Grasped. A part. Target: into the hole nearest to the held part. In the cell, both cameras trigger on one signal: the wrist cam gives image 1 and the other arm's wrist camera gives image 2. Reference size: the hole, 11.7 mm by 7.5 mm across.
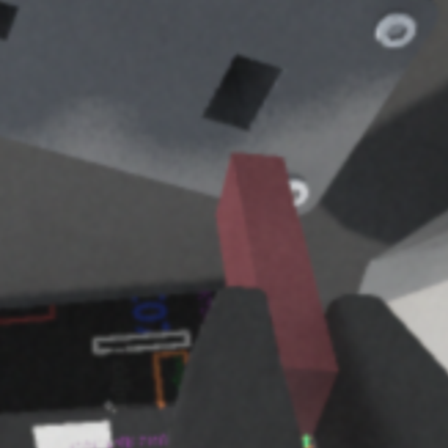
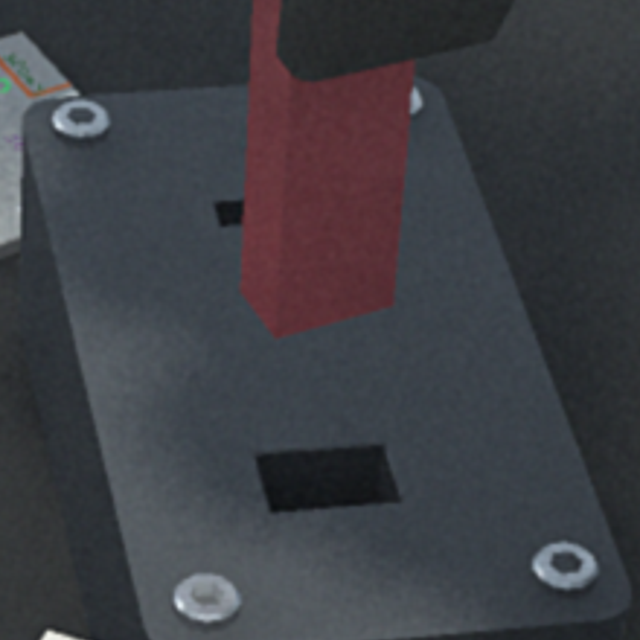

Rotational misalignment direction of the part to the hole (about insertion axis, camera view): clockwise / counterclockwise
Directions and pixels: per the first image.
counterclockwise

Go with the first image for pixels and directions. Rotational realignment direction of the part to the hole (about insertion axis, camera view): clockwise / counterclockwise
clockwise

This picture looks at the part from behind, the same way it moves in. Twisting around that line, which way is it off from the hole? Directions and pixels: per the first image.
Counterclockwise.

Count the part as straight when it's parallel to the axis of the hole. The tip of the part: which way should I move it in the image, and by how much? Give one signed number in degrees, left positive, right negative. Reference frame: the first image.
2°

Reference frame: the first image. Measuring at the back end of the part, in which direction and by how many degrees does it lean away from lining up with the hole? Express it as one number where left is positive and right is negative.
+2°

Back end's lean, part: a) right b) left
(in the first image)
b

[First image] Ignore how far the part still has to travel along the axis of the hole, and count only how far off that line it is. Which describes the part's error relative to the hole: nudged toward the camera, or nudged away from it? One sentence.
It's nudged away from the camera.

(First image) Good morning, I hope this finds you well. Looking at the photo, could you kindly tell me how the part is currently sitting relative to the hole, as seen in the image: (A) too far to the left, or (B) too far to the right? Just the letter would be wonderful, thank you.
A

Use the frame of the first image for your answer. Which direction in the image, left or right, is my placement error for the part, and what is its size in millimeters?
Left, 2.4 mm
